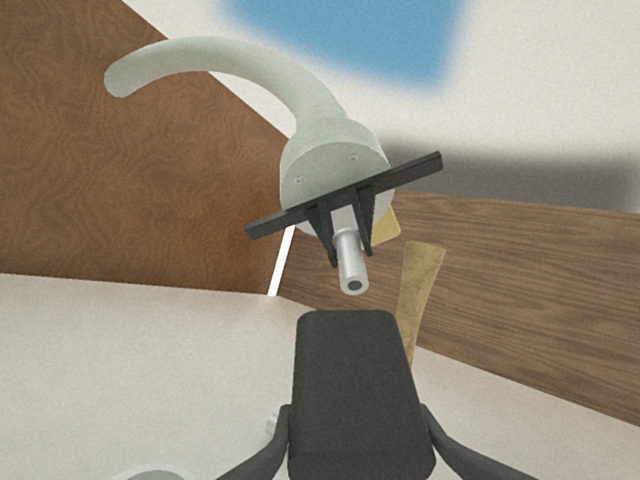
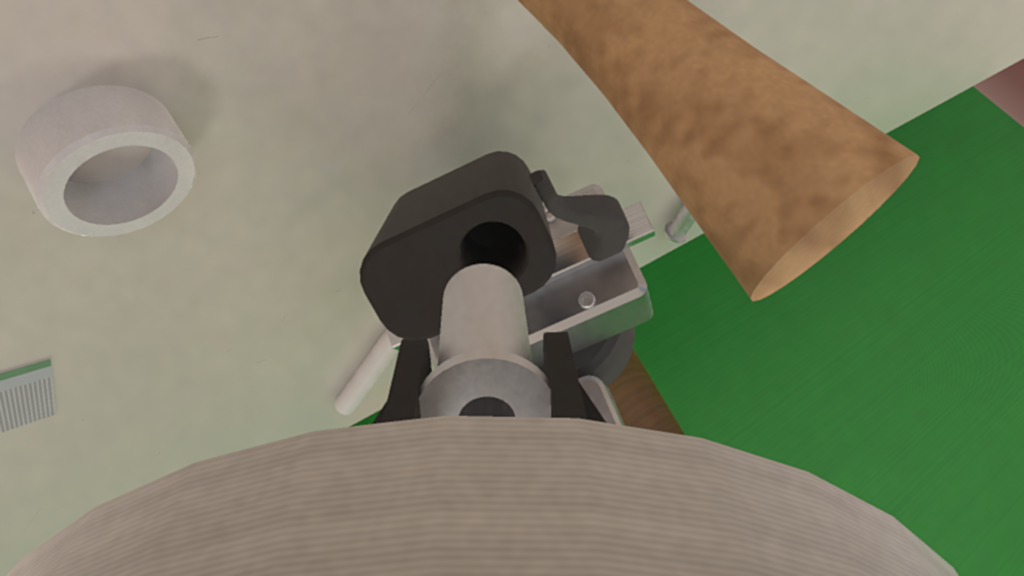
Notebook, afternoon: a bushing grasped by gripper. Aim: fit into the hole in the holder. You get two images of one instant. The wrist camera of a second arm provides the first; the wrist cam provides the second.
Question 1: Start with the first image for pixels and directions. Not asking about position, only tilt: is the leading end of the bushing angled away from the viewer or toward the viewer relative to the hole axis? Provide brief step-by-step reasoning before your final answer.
Leading end at [354, 285]
30 mm back along its center line: [348, 243]
If it were straight, that would be at [348, 247]
The difference has a component of 4.6 px toward the viewer
At about 1.56 px/mm, that's 4.6 / 1.56 = 2.9 mm
Its tail end leans asin(2.9 / 30) = 6° that way, so its leading end points away from the viewer
So: away

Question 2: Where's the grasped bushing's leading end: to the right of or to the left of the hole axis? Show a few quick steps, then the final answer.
Leading end at [354, 285], hole at [365, 327]
Gap along the axis ≈ 24.8 mm
Pushed straight in, it lands at [361, 328]
Its miss has a component of 3.9 px to the left
Scale that way ≈ 2.63 px/mm
Offset = 3.9 / 2.63 = 1.5 mm
So: left
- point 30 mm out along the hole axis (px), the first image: [356, 277]
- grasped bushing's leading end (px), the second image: [483, 300]
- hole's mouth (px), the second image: [493, 254]
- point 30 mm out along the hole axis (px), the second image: [492, 312]
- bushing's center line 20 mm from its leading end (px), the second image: [485, 366]
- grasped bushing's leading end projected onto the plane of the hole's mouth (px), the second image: [485, 255]

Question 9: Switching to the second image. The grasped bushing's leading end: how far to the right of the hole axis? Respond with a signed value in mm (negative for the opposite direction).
-1.5
